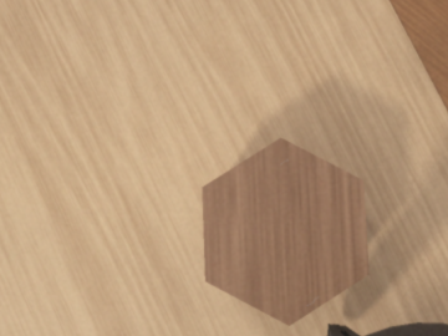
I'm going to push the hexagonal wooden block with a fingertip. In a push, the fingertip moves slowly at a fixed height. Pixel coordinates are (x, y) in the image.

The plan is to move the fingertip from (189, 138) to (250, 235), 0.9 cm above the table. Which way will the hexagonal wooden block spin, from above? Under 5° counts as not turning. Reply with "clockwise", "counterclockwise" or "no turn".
counterclockwise
